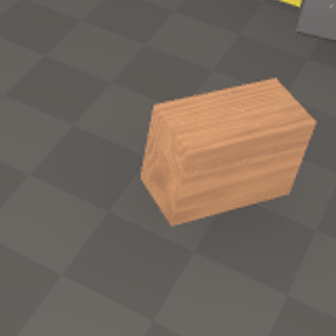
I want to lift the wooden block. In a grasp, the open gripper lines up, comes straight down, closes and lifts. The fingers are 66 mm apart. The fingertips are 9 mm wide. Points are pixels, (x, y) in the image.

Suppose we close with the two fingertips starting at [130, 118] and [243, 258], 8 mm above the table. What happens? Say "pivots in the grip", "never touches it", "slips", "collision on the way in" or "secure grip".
secure grip
